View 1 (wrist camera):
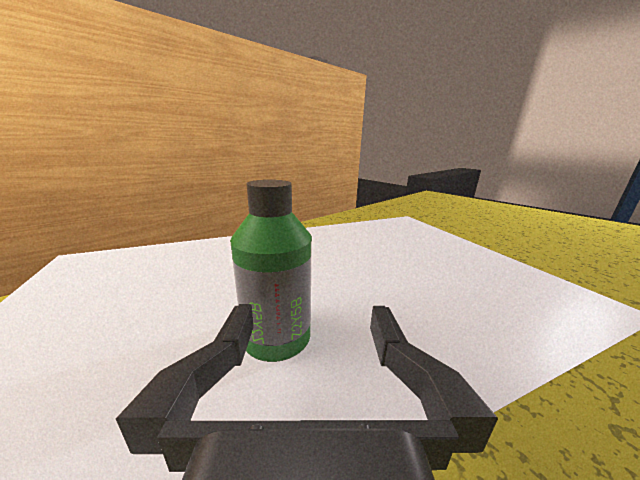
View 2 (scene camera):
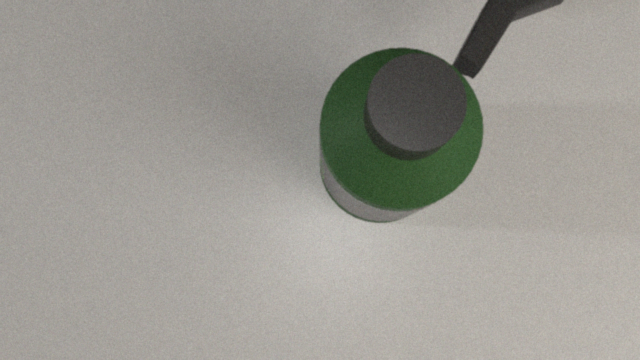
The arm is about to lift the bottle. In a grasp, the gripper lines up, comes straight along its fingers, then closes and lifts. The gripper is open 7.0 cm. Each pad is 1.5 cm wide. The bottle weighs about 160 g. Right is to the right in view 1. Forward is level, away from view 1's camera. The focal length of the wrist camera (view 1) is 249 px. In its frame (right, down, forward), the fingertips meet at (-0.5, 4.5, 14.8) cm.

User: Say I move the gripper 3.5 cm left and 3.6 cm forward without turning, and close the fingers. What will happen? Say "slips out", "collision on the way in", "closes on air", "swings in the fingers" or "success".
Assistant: success

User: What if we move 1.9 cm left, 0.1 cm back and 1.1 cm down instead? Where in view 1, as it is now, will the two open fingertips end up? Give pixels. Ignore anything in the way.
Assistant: (222, 330) and (338, 331)

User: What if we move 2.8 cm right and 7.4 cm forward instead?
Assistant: (307, 259) and (387, 261)

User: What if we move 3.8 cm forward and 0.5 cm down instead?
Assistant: (266, 287) and (360, 288)

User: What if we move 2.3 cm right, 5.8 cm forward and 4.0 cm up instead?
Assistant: (298, 221) and (392, 223)

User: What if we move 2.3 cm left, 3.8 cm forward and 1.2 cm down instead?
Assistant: (235, 295) and (329, 296)

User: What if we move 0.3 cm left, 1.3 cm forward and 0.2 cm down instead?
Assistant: (253, 304) and (362, 305)

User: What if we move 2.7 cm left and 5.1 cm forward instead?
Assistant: (234, 271) and (324, 273)

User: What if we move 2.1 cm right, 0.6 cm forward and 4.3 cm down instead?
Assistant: (291, 362) and (393, 362)
